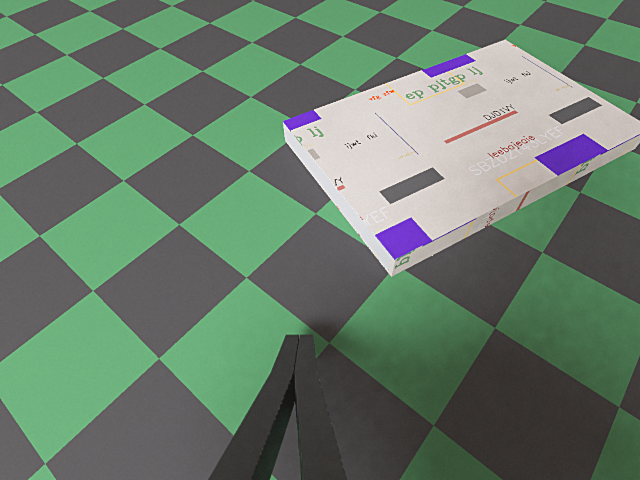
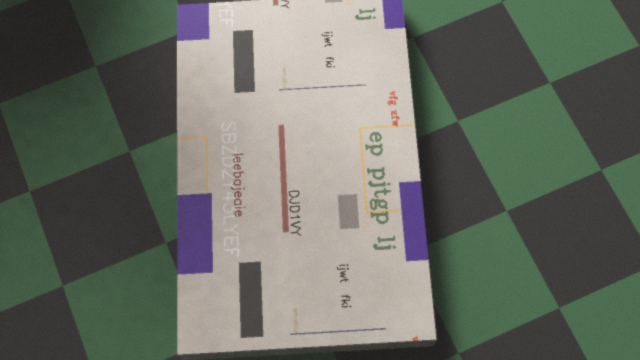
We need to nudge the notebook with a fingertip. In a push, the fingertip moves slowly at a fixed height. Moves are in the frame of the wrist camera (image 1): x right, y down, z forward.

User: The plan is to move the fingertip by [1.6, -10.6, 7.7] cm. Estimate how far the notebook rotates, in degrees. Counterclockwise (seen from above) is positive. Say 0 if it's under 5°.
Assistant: -27
